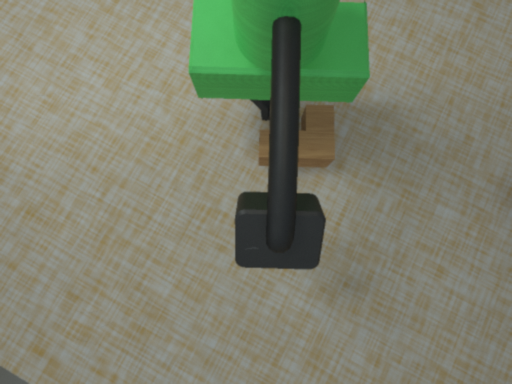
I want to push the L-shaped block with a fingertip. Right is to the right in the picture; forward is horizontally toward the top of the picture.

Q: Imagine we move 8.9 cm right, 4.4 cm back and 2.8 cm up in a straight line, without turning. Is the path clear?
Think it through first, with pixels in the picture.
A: Path of the gripper's tip: (270, 113) to (368, 146)
Height above the table: 0.6 cm to 3.4 cm
After 2.5 cm, a finger hits the L-shaped block at (306, 119).
Answer: No.
